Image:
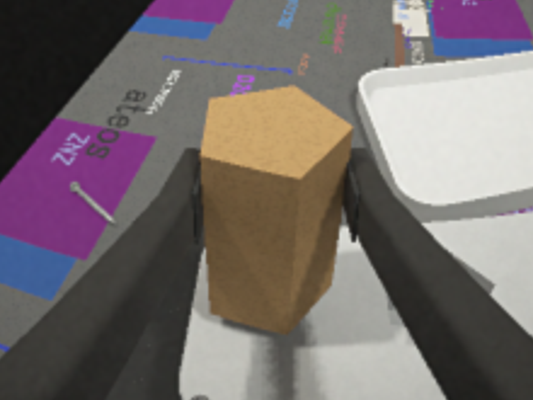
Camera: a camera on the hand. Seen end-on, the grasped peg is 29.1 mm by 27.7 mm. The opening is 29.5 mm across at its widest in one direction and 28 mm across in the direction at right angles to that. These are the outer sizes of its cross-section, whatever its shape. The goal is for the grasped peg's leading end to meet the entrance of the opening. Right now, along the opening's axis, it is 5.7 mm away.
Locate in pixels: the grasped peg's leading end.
(266, 286)
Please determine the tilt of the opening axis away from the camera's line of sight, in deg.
38°
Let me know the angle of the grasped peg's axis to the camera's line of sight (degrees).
37°
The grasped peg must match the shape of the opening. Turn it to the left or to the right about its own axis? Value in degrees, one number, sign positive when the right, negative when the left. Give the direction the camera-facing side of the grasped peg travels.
-2
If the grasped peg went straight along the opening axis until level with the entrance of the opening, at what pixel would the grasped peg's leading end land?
(266, 299)
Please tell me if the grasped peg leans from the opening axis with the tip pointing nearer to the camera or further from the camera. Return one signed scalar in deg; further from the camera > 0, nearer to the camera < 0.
-1
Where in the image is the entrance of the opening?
(436, 291)
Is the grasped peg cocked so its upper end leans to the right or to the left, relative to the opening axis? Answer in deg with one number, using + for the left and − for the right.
-1
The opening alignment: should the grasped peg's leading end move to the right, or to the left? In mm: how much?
Right, 41 mm
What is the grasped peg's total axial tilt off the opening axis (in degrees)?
1°
